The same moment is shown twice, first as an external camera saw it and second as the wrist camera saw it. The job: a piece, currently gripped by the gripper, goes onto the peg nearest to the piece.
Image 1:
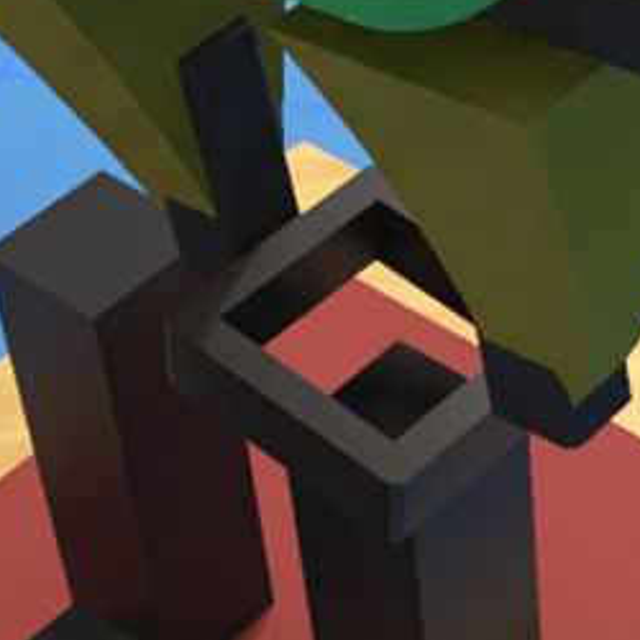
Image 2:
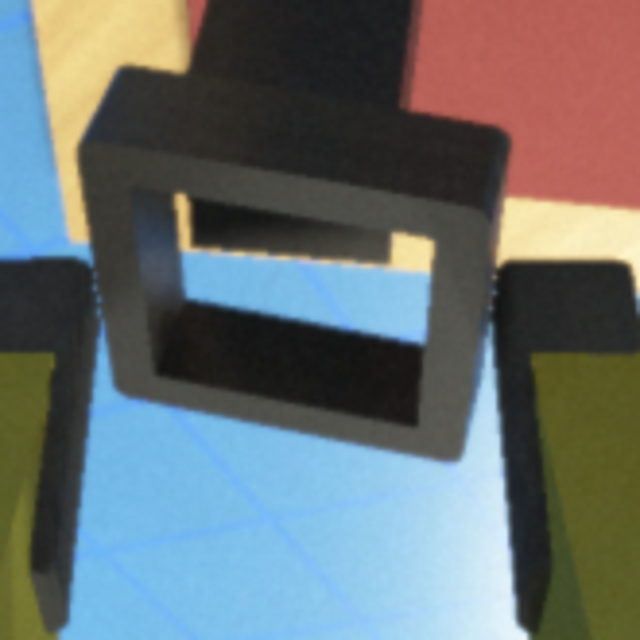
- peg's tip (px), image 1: (404, 423)
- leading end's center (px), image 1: (383, 376)
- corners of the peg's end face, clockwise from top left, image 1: (281, 434), (398, 338), (528, 412), (411, 514)
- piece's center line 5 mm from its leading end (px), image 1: (384, 335)
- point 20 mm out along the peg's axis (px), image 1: (385, 243)
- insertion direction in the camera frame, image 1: [0.02, 0.72, 0.69]
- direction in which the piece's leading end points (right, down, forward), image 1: [-0.08, 0.67, 0.74]
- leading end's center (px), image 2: (310, 231)
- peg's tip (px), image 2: (288, 184)
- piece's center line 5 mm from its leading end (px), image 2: (291, 285)
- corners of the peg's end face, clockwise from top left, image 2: (178, 97), (398, 115), (390, 266), (190, 248)
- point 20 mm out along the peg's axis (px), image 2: (245, 413)
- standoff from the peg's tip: 4.2 mm
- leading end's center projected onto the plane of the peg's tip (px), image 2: (318, 188)
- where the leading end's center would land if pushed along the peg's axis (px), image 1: (387, 412)
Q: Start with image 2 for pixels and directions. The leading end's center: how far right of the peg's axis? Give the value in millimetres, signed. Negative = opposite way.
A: +2.0
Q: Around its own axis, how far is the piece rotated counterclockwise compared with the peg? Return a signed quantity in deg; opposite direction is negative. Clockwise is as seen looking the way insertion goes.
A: 0.0
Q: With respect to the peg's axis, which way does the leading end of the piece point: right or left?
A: right
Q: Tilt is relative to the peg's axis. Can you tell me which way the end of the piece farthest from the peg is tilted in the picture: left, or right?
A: Left
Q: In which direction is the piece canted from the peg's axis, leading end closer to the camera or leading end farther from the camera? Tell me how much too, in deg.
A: closer, 1.9 deg
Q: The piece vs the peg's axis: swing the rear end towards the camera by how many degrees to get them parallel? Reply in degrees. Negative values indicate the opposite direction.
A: +1.9
